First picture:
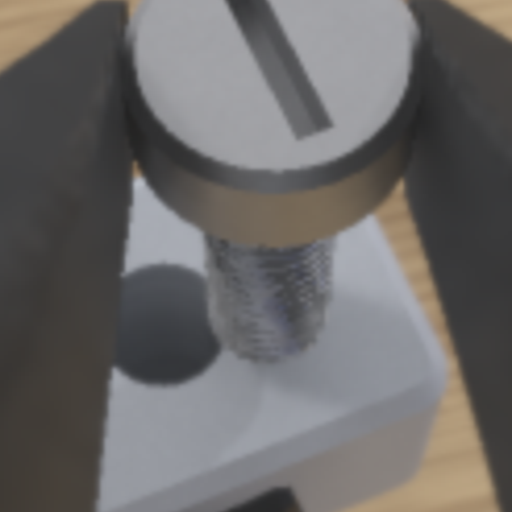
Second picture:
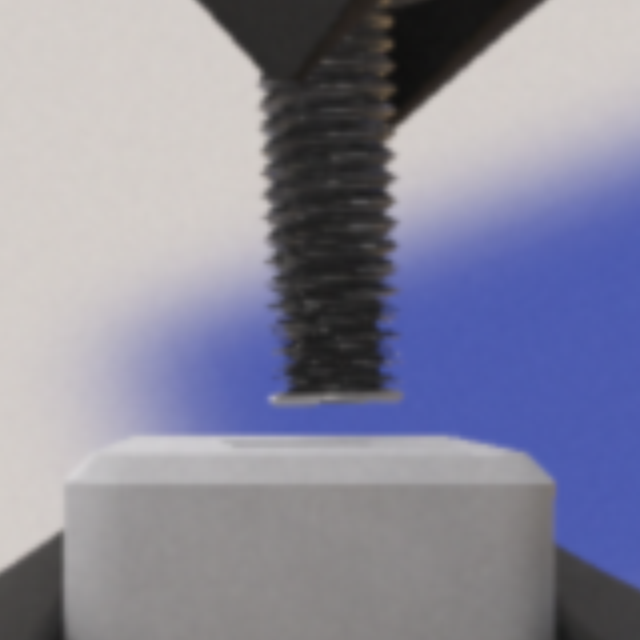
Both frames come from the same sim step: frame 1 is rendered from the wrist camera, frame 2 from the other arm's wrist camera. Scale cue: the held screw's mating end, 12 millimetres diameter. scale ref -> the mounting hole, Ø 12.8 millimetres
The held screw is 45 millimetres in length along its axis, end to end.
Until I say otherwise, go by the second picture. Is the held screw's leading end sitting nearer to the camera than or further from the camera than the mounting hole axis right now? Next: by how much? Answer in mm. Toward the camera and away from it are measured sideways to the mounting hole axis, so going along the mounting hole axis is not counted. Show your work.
The second picture: tip at (337, 403), mounting hole at (298, 443)
The first picture: tip at (268, 309), mounting hole at (163, 323)
Let g be the gap along the axis, d the offset away from the second picture's camera, and s the offset to the right in the second picture
s ≈ 3.2 mm
In the second picture it looks 3.5 mm out along the axis: 1.0 g + 0.03 d = 3.5
In the first picture it looks 10.2 mm across the axis (right is positive): 0.97 d + 0.24 s = 10.2
Solving: g = 3.2 mm, d = 9.7 mm
Final answer: 9.7 mm further

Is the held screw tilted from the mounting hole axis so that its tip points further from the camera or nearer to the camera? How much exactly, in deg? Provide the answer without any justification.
0 deg

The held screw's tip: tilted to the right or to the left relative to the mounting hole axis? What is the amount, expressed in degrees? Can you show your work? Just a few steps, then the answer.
Tip at (337, 403)
20 mm back along its center line: (328, 172)
If it were straight, that would be at (338, 171)
The difference has a component of 9.6 px to the left
At about 11.61 px/mm, that's 9.6 / 11.61 = 0.8 mm
Its rear end leans asin(0.8 / 20) = 2° that way, so its tip points to the right
Final answer: 2 deg right

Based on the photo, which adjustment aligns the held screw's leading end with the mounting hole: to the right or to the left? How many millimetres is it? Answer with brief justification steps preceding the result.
Tip at (337, 403), mounting hole at (298, 443)
Gap along the axis ≈ 3.2 mm
Pushed straight in, it lands at (336, 440)
Its miss has a component of 38.6 px to the right
Scale that way ≈ 11.91 px/mm
Offset = 38.6 / 11.91 = 3.2 mm
Final answer: 3.2 mm left
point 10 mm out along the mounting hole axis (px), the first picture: (159, 282)
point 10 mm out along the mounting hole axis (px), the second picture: (298, 319)
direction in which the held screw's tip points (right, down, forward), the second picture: [0.04, 1.00, 0.05]
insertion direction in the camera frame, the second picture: [0.00, 1.00, 0.06]
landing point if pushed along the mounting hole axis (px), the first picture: (267, 321)
